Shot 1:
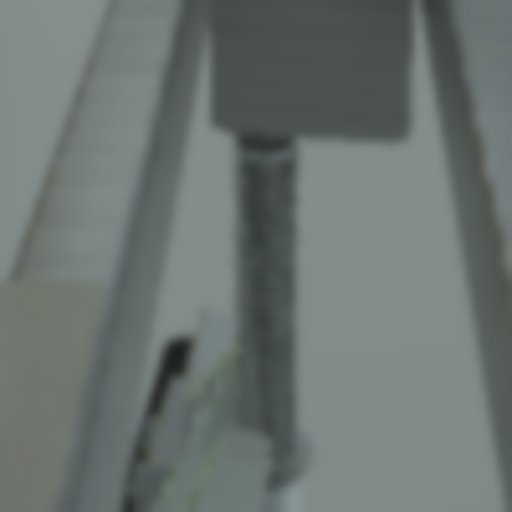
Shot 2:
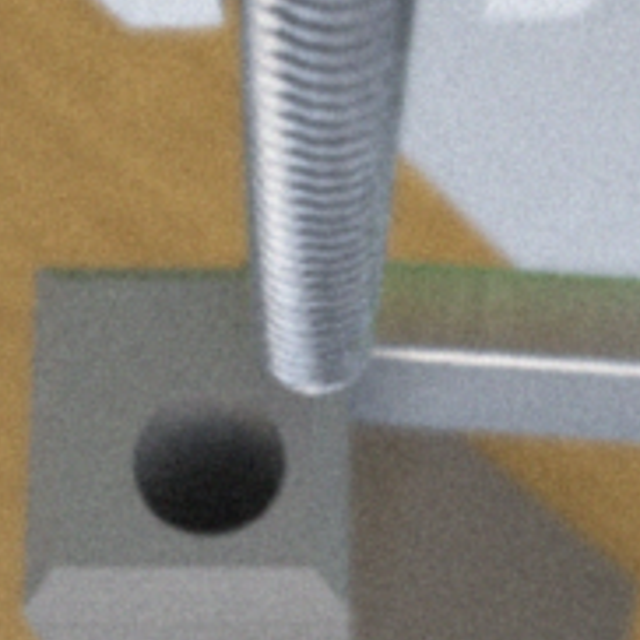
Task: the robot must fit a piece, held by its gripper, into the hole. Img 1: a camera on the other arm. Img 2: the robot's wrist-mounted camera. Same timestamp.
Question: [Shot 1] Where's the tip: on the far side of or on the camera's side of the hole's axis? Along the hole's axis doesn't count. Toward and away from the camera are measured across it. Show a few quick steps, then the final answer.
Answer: Shot 1: tip at [266, 139], hole at [338, 112]
Shot 2: tip at [312, 338], hole at [209, 463]
Let g be the gap along the axis, d the offset away from shot 1's camera, and s the offset to the right in shot 1
s ≈ -8.9 mm
In shot 1 it looks 3.2 mm out along the axis: 0.86 g - 0.51 d - 0.02 s = 3.2
In shot 2 it looks 8.0 mm across the axis (right is positive): -0.95 d - 0.32 s = 8.0
Solving: g = 0.3 mm, d = -5.4 mm
Final answer: Camera's side
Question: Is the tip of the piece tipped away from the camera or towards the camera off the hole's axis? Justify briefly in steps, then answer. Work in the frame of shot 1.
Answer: Tip at [266, 139]
50 mm back along its center line: [265, 492]
If it were straight, that would be at [266, 478]
The difference has a component of 14.5 px towards the camera
At about 6.48 px/mm, that's 14.5 / 6.48 = 2.2 mm
Its tail end leans asin(2.2 / 50) = 3° that way, so its tip points away from the camera
Final answer: Away
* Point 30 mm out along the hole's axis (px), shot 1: [335, 317]
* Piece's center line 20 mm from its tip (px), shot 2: [320, 171]
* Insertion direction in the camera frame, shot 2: [-0.02, 0.23, 0.97]
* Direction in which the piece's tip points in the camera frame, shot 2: [-0.06, 0.23, 0.97]
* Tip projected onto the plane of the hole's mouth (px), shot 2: [312, 340]
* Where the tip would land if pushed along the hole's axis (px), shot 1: [266, 137]
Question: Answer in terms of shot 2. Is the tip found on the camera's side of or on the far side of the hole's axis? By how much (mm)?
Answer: 7.4 mm to the far side
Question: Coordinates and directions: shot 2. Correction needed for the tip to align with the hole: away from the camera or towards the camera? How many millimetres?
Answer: 7.4 mm towards
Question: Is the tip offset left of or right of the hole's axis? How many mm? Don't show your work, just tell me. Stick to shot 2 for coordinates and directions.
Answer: 7.4 mm right
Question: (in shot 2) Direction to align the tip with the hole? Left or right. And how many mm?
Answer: 7.4 mm left
